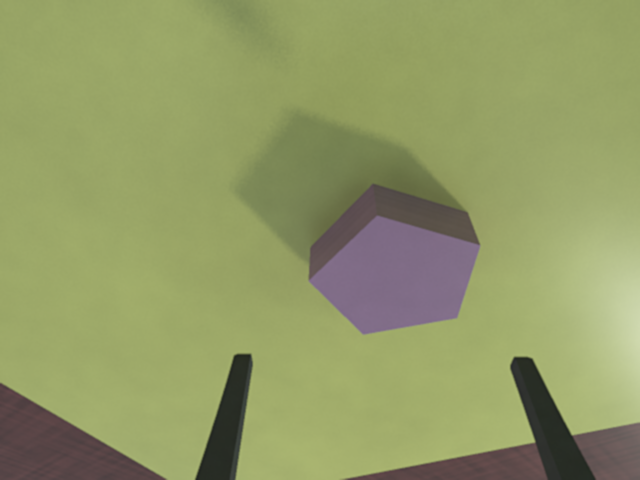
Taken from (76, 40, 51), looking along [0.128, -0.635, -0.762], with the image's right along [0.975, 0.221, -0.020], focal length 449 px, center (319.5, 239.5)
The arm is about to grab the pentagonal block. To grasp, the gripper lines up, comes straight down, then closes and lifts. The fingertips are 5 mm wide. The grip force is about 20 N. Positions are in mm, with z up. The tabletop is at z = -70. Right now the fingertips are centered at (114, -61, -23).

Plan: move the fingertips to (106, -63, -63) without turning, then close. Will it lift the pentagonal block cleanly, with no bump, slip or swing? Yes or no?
No

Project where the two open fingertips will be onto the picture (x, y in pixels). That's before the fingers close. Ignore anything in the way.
(243, 263) and (451, 264)

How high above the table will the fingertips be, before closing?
7 mm

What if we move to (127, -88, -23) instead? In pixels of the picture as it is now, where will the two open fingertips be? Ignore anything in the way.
(279, 413) and (504, 416)
